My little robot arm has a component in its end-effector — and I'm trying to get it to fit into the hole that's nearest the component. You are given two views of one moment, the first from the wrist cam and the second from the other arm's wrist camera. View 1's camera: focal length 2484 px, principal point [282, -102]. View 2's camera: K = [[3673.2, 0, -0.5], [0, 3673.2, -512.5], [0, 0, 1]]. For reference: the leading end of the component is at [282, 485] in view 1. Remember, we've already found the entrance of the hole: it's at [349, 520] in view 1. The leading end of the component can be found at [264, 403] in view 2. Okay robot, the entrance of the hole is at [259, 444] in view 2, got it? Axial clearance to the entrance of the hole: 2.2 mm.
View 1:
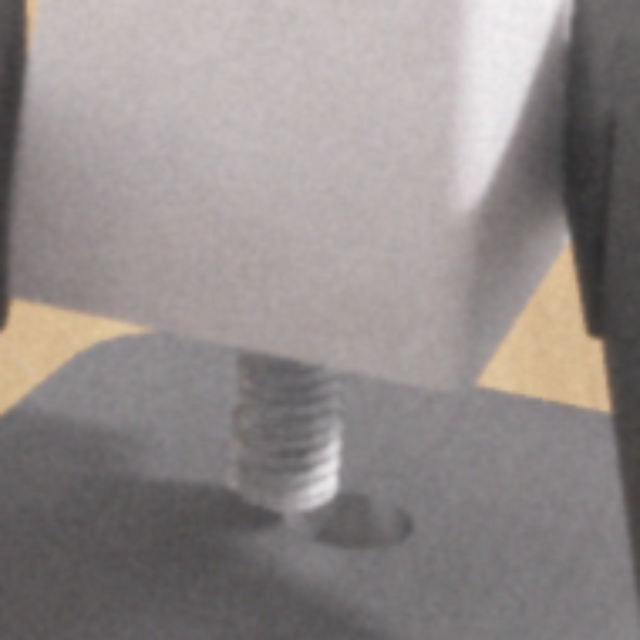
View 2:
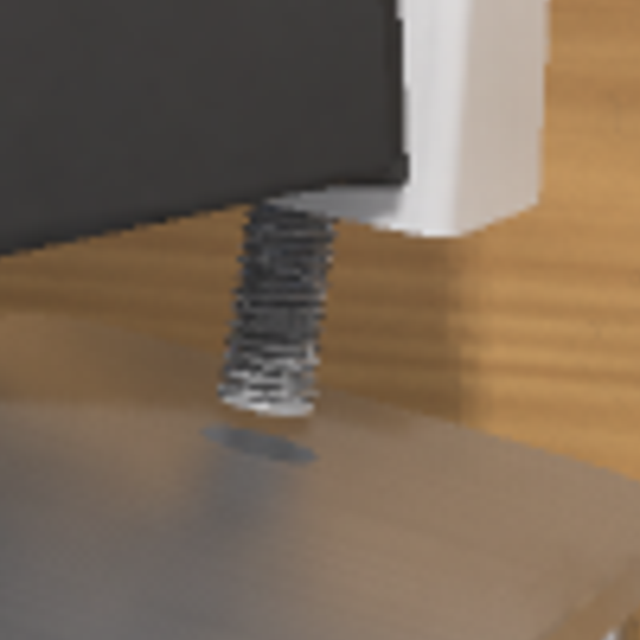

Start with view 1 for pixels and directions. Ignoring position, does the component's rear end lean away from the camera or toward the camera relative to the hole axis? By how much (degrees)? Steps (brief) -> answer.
If it were straight, the component would be seen about 66° from end-on
It's seen about 62° from end-on
Its rear end leans 66 - 62 = 4° toward the camera, so its tip points away from the camera
Answer: toward, 4°
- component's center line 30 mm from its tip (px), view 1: [312, 92]
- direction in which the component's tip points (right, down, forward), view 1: [-0.07, 0.97, 0.25]
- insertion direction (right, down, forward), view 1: [-0.08, 0.98, 0.19]
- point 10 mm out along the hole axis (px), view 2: [285, 319]
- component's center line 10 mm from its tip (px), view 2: [282, 279]
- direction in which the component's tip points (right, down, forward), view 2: [-0.15, 0.99, -0.04]
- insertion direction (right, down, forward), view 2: [-0.21, 0.98, -0.03]
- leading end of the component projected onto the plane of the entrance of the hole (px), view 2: [258, 430]
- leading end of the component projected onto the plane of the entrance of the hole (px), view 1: [279, 514]
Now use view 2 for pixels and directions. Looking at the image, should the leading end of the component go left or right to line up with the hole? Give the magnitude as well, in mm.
right, 0.3 mm
